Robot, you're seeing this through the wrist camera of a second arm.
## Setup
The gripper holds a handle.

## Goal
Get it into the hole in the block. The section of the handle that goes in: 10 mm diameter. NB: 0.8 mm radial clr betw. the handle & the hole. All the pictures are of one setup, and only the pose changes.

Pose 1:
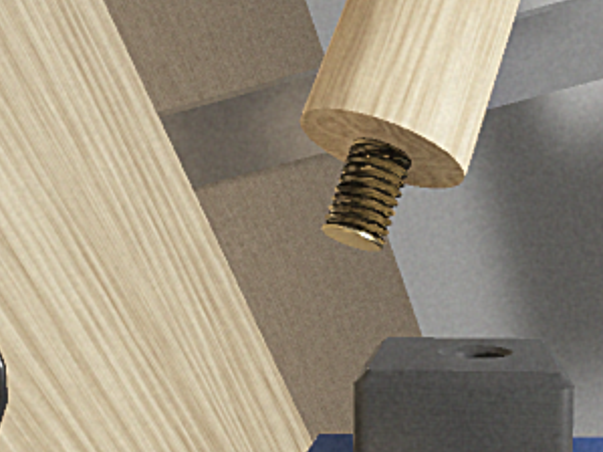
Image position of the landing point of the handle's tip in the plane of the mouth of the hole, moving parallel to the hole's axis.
(351, 376)
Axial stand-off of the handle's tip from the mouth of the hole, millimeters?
21 mm

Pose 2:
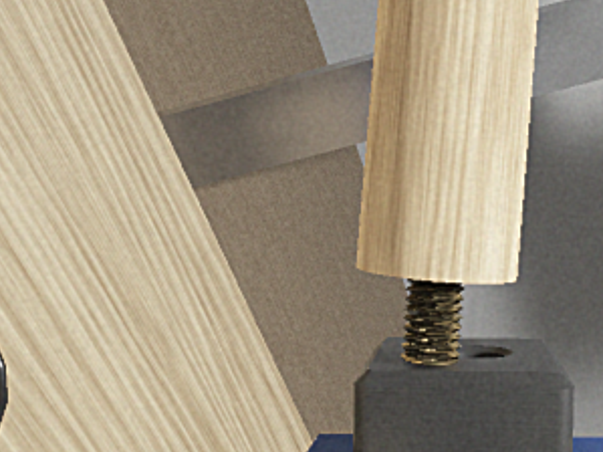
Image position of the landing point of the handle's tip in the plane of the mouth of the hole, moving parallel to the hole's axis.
(429, 362)
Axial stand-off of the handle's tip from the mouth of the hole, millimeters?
0 mm

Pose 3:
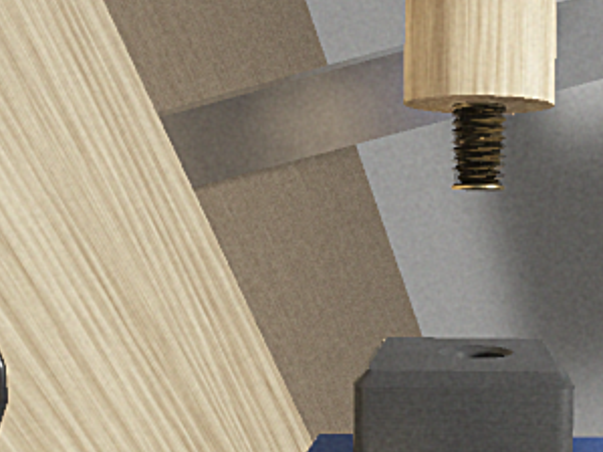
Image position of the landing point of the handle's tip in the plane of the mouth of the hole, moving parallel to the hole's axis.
(475, 351)
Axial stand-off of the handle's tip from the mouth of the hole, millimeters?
29 mm

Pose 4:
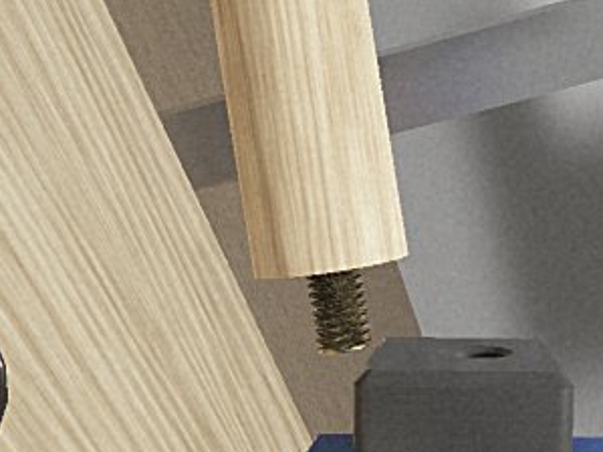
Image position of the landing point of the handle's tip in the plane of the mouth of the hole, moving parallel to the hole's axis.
(345, 354)
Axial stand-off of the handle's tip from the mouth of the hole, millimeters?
1 mm

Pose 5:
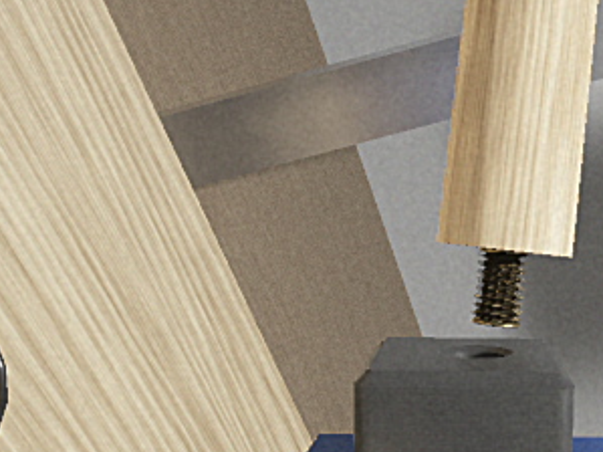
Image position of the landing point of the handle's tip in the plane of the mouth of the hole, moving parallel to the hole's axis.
(495, 340)
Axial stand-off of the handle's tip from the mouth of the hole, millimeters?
3 mm
